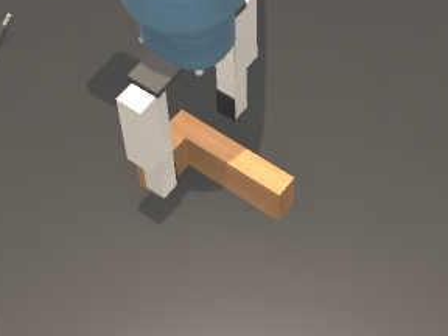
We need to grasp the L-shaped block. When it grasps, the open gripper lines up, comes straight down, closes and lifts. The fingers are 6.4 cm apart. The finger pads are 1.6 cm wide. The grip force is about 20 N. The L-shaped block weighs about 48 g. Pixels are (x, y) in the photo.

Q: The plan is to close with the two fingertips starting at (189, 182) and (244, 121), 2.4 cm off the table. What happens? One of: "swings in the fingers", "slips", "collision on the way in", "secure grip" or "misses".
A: secure grip
